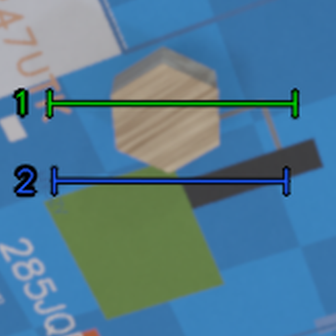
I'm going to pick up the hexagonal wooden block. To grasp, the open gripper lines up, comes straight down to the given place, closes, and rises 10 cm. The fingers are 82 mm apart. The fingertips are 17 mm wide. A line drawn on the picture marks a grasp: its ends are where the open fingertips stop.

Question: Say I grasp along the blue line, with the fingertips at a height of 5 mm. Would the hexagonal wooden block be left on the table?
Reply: Yes
